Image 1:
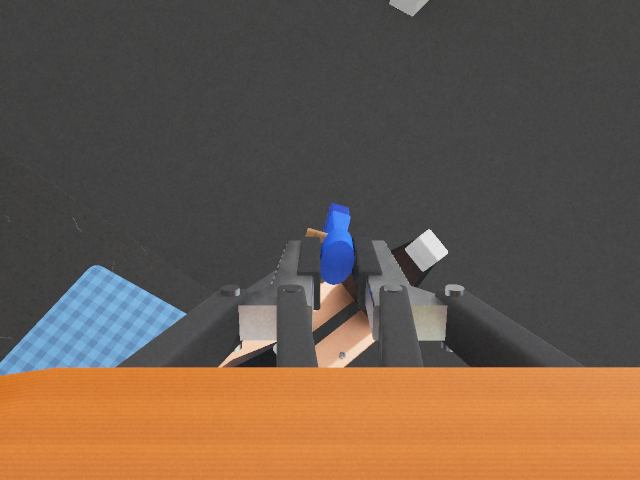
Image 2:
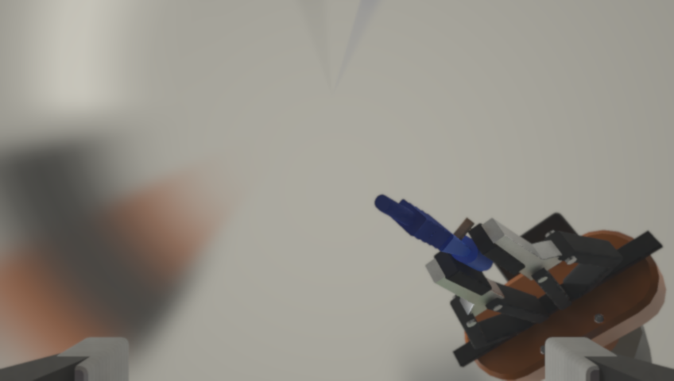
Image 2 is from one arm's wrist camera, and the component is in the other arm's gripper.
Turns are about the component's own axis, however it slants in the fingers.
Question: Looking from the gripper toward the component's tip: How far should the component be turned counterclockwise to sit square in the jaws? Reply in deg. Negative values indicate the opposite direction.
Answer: 16
